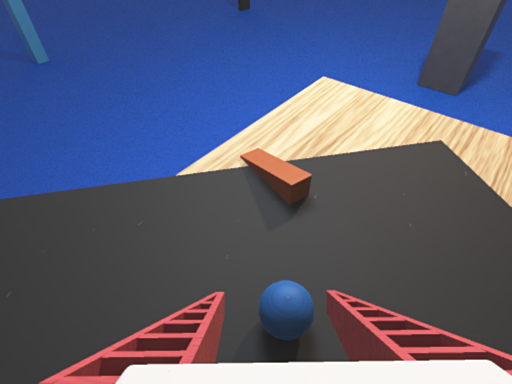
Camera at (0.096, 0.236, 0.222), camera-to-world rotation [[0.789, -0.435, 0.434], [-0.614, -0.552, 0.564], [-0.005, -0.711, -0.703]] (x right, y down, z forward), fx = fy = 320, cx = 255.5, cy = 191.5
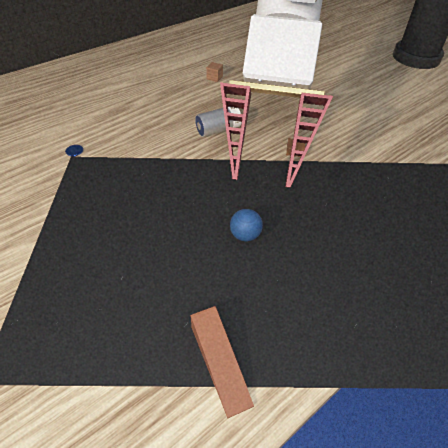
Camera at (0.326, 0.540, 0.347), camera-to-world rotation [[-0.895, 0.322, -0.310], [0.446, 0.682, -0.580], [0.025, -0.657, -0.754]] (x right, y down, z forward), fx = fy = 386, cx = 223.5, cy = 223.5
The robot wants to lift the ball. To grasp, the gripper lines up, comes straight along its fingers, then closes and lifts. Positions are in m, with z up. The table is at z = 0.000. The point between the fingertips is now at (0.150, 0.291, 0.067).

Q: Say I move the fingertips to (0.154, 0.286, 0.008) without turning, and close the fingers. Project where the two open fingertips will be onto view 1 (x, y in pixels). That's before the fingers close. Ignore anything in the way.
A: (240, 347) and (322, 346)

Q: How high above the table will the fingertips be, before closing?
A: 0.008 m

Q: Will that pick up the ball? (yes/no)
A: no
